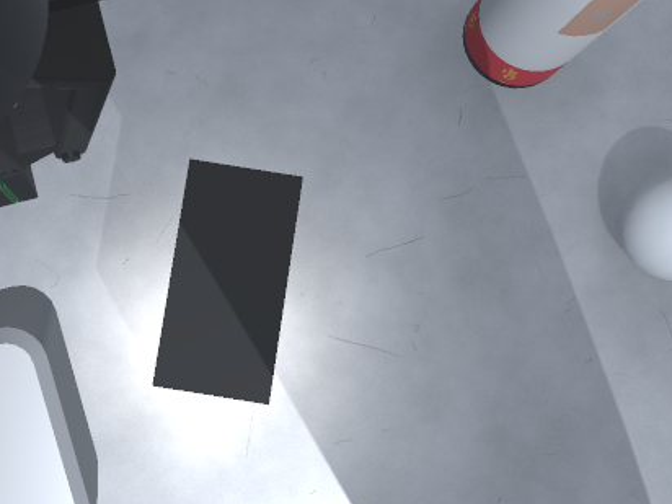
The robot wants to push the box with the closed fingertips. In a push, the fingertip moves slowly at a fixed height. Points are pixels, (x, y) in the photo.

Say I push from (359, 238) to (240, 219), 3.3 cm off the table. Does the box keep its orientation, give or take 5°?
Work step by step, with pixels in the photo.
In the photo, it goes mostly left.
The center of mass is at (225, 289).
The push's line passes above the center of mass.
Pushing left, above the center of mass, turns it counterclockwise.
Answer: No
